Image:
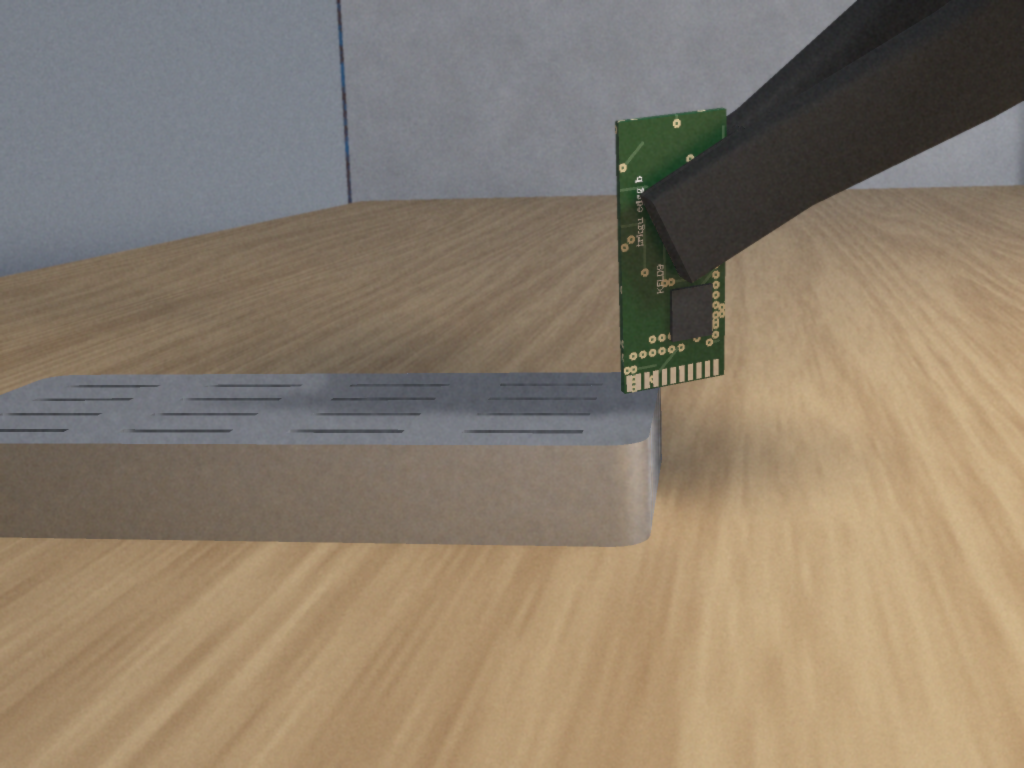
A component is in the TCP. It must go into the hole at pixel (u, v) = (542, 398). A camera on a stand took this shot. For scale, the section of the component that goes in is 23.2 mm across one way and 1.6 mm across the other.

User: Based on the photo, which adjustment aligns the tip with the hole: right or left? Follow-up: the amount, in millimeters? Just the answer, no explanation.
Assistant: left, 28.3 mm
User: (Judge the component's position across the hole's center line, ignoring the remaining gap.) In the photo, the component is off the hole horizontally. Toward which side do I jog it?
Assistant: The left side
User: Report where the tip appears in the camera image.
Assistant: (673, 383)
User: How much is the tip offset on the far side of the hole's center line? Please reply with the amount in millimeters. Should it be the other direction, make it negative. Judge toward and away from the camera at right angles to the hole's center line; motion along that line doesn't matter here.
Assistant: -16.5
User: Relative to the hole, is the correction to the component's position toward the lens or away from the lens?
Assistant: Away from the lens
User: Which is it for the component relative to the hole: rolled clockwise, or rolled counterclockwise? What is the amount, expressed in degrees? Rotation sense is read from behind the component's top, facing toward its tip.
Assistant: counterclockwise, 28 degrees
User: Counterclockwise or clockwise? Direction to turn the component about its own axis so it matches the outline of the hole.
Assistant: clockwise
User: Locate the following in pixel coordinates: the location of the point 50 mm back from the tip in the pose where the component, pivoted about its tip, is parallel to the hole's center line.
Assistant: (671, 140)
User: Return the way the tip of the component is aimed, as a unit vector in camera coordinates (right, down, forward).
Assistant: [0.05, 0.93, 0.37]
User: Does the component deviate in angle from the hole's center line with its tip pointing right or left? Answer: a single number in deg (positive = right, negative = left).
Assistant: 0
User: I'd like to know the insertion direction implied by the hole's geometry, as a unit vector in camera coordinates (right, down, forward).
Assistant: [0.03, 0.98, 0.19]
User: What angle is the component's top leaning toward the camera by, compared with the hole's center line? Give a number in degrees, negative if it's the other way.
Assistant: 11
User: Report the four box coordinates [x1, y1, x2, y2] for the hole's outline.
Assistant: [487, 397, 597, 400]
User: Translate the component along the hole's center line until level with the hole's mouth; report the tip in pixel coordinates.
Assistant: (673, 412)
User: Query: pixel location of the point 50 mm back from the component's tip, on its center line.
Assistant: (671, 145)
